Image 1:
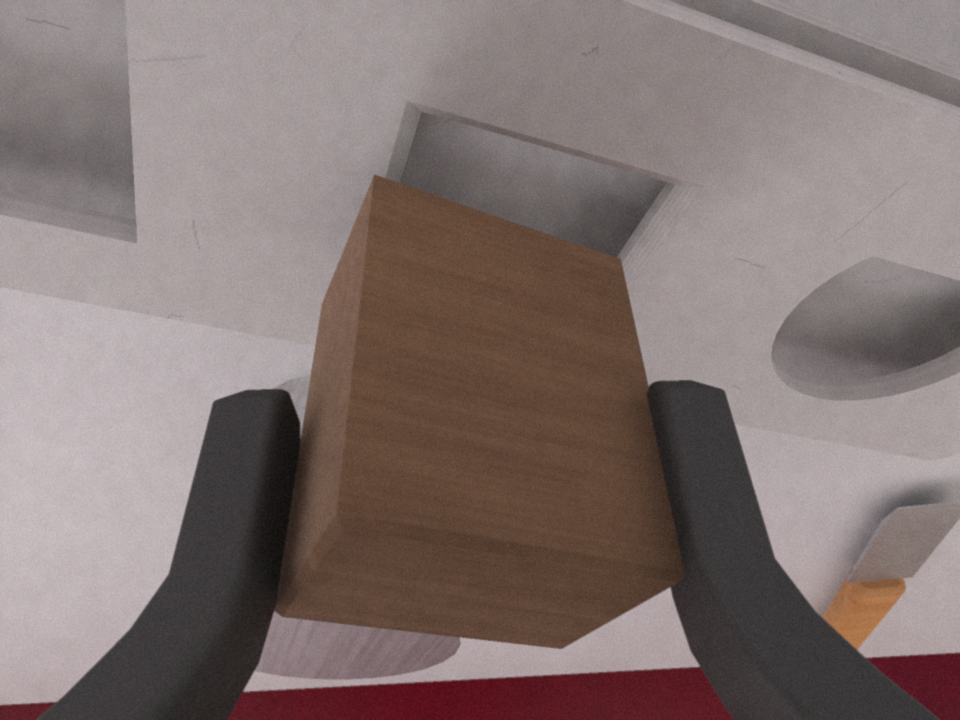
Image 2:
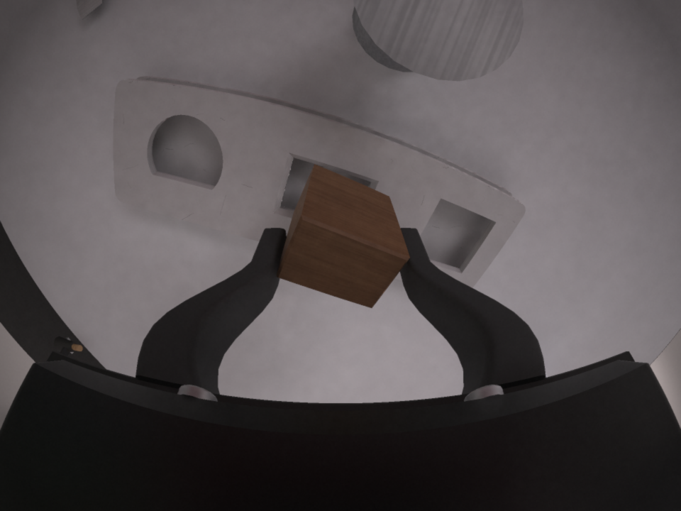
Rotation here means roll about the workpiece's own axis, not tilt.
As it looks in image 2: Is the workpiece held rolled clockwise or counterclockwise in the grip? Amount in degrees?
Clockwise, 24.6°

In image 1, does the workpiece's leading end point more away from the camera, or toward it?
Away

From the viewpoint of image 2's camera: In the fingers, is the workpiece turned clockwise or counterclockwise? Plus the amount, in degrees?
Clockwise, 24.6°

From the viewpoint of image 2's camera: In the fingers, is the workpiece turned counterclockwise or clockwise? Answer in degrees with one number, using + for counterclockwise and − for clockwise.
-24.6
